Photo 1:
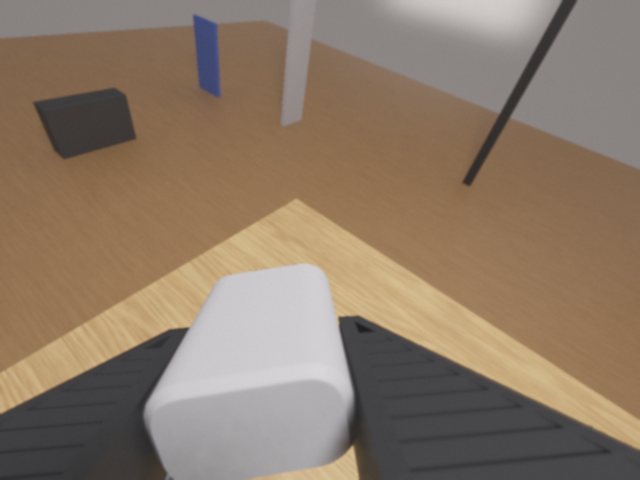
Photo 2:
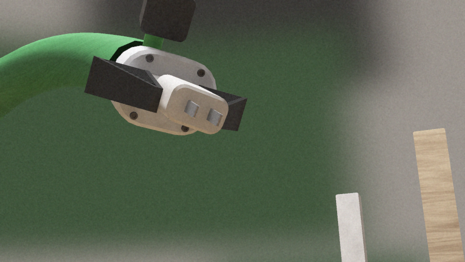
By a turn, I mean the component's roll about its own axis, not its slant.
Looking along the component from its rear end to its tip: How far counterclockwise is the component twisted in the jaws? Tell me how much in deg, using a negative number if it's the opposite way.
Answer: 5
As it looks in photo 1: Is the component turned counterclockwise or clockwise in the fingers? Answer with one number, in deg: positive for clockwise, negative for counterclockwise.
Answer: -5
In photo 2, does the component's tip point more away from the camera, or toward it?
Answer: toward
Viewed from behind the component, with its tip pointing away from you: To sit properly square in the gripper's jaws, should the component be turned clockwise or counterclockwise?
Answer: clockwise
